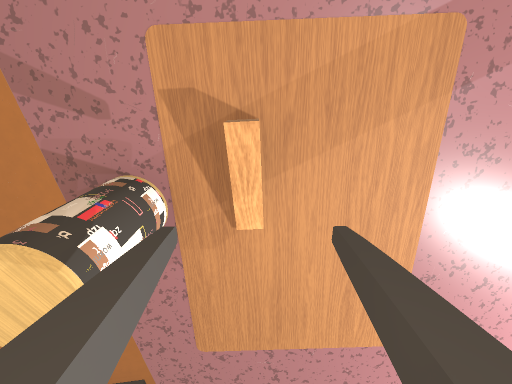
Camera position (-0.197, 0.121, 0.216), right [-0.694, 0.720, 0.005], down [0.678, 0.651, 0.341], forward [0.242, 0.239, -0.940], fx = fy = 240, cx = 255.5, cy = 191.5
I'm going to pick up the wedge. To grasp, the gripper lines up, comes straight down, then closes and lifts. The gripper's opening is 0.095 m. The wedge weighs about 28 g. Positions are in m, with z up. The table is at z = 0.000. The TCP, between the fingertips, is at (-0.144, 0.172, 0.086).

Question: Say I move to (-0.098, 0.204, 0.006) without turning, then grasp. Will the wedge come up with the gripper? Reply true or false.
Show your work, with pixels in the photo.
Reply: Open fingertips: (198, 242) and (293, 242)
Their height above the table: 0.006 m
Way in: clear.
Between the pads: nothing. They close 0.017 m to the side of it.
Answer: false
